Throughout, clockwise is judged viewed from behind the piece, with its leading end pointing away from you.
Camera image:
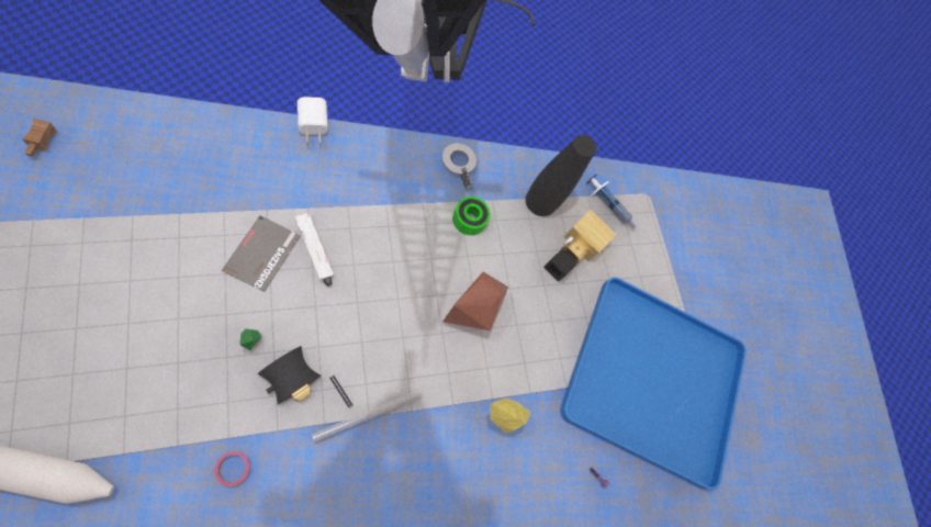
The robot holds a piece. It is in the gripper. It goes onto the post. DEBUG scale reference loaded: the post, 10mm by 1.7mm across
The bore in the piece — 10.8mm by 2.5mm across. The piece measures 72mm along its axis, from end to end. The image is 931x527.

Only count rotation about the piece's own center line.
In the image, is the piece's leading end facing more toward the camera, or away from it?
Away

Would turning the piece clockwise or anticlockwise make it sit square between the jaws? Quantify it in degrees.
6° anticlockwise

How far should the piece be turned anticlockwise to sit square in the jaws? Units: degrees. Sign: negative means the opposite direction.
+6
